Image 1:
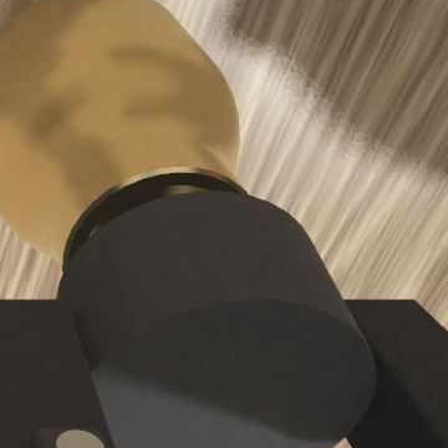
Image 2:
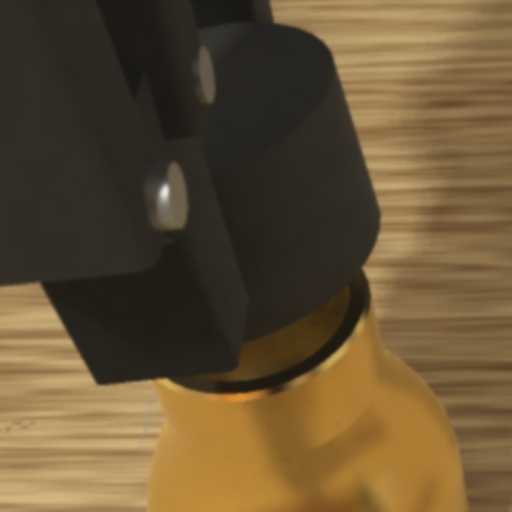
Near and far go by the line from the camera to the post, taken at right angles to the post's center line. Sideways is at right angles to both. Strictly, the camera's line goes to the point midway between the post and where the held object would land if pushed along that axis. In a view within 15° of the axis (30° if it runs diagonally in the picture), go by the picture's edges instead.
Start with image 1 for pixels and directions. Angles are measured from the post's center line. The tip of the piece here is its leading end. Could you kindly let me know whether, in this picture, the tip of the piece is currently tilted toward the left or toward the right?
The tip is tilted toward the right.

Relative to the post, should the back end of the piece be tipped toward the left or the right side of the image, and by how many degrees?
Toward the right side, 5 degrees

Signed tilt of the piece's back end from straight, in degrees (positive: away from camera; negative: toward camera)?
+3°
